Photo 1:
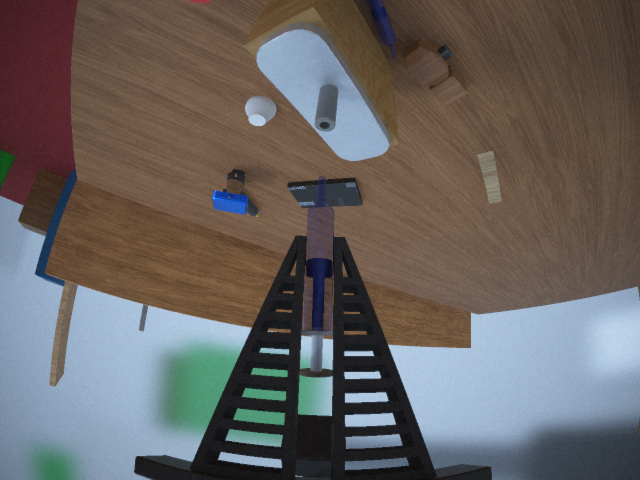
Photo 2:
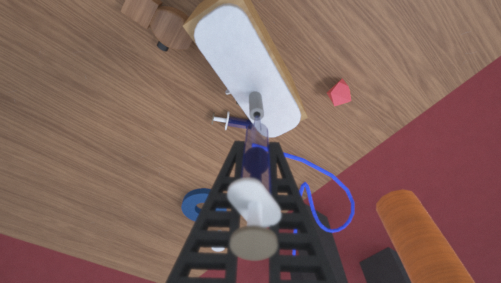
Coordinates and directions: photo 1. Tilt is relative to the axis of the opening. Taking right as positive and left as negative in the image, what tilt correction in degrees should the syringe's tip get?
4°
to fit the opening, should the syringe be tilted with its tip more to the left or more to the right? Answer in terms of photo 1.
right
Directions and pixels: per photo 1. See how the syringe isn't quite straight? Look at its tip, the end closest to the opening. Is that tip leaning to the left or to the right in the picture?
Left
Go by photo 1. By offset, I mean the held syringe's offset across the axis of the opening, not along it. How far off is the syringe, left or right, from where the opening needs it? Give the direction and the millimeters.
1 mm right
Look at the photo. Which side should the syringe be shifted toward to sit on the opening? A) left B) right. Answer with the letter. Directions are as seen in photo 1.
A
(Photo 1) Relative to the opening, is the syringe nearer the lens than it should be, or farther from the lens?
Farther
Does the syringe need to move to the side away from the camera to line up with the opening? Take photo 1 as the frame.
No
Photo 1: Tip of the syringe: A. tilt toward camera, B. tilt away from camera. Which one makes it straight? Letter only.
B
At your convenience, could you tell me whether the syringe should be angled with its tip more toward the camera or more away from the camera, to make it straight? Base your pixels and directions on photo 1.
Away
